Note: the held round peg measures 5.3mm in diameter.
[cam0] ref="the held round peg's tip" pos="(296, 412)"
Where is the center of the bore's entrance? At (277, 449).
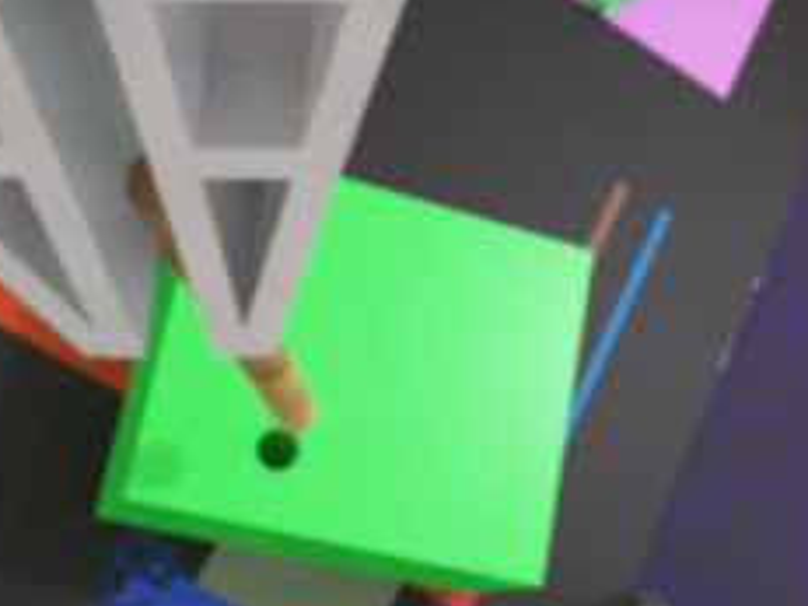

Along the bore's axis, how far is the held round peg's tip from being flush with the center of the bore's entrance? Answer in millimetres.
Hard to tell when looking along the axis: about 10 to 30 mm. A side view would help.

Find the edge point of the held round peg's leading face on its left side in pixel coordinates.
(273, 413)

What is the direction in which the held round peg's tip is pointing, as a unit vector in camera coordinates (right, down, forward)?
[0.01, 0.36, 0.93]

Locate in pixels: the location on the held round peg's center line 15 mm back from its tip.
(275, 377)

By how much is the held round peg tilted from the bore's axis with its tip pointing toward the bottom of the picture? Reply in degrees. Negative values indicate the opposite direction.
+6

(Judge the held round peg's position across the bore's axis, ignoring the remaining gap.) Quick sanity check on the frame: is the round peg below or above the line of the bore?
Above

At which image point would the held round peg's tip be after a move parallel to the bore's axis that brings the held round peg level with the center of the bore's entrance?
(260, 433)

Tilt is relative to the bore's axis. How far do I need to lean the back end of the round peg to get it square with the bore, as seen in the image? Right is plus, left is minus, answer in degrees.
22°

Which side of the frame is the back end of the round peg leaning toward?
Left

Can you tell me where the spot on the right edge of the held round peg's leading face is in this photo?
(318, 411)

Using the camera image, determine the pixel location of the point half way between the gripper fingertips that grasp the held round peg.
(191, 271)

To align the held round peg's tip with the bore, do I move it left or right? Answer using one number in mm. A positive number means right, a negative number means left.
+2

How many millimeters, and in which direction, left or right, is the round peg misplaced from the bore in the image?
2 mm, left
